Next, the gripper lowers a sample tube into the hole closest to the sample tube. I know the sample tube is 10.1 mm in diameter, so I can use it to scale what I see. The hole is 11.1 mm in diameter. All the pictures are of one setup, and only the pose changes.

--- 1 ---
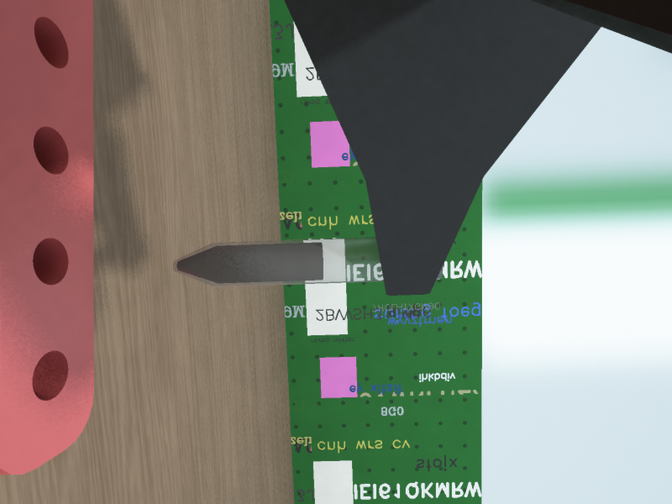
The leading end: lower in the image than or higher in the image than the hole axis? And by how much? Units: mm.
lower, 2.0 mm
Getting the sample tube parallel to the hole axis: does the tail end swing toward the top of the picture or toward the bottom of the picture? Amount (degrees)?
0 deg
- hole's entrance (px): [51, 261]
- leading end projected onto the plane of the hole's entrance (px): [43, 270]
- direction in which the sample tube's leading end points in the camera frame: [-1.00, 0.03, 0.02]
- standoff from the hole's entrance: 30.4 mm

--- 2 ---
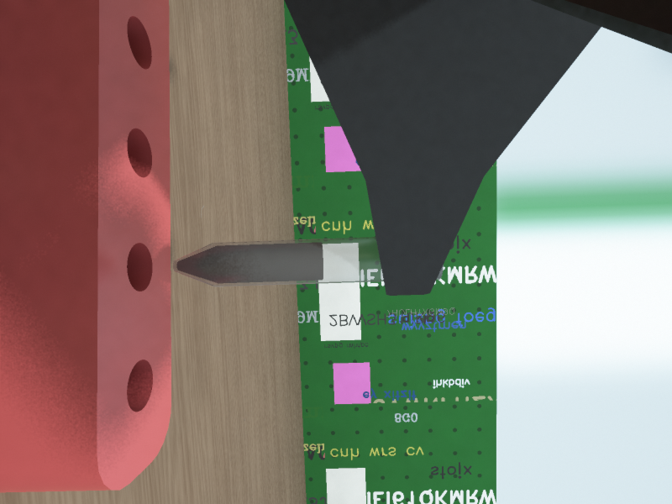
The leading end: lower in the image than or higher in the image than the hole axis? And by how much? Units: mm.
0.0 mm
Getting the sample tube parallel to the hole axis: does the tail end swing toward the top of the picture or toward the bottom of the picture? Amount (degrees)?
0 deg
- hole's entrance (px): [140, 267]
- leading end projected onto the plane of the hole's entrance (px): [140, 267]
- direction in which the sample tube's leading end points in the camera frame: [-1.00, 0.03, 0.02]
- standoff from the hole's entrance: 8.0 mm

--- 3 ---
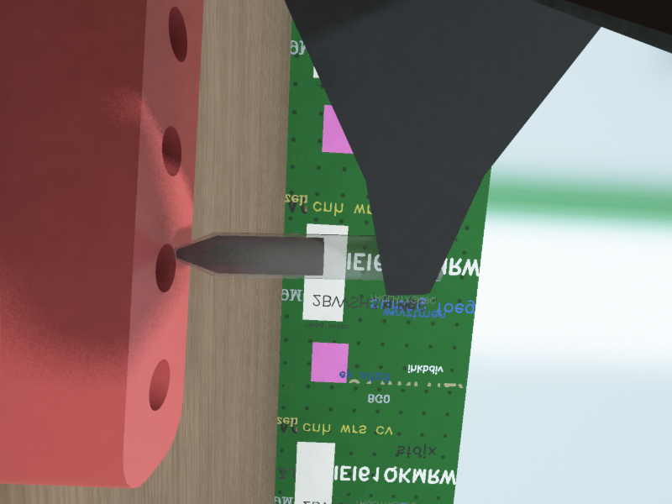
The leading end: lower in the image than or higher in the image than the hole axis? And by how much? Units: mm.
higher, 3.4 mm
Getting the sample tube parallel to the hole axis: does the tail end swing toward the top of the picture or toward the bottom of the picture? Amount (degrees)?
down, 2 deg
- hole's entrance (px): [166, 268]
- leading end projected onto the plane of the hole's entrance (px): [166, 252]
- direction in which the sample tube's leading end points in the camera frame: [-1.00, -0.02, 0.01]
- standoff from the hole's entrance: 1.9 mm

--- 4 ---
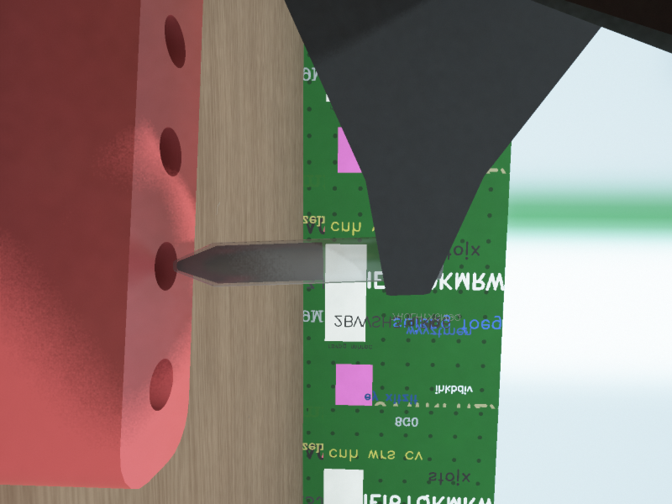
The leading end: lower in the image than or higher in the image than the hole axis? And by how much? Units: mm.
higher, 0.1 mm
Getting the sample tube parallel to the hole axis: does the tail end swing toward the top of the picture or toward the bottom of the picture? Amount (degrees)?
down, 3 deg
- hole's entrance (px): [166, 266]
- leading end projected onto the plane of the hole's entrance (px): [166, 265]
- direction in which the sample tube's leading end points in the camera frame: [-1.00, 0.03, 0.02]
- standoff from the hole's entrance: 2.0 mm
